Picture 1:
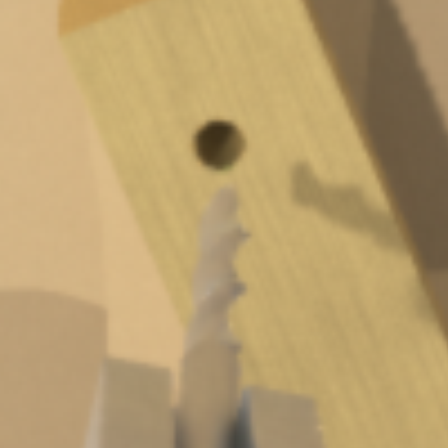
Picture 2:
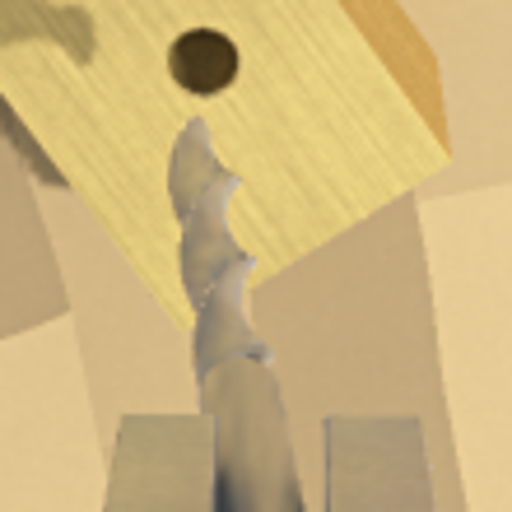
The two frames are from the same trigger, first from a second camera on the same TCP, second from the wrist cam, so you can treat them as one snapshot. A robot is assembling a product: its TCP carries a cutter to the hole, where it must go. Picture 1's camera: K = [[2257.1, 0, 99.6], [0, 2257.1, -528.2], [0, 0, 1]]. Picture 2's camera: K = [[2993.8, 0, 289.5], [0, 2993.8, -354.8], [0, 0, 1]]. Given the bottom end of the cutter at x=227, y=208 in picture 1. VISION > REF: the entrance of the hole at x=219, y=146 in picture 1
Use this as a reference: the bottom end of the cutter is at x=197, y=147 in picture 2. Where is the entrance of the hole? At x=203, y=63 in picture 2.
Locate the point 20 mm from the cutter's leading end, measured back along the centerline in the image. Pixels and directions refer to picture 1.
x=218, y=293

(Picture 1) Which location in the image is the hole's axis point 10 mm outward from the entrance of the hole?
x=224, y=185

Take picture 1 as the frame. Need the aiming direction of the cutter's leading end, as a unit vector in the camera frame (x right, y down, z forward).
[0.09, -0.05, 0.99]

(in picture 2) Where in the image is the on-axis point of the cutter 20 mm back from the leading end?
x=219, y=277

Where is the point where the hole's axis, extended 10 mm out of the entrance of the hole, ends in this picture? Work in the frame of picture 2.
x=199, y=114

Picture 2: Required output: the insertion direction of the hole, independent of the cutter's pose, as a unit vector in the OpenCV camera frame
[0.00, -0.23, 0.97]

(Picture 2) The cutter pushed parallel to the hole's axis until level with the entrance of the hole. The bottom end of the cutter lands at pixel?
x=203, y=64

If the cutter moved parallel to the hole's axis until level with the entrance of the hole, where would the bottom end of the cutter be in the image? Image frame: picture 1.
x=219, y=145

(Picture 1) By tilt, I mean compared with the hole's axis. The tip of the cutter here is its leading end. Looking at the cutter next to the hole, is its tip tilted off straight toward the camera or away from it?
Its tip is tilted off away from the camera.
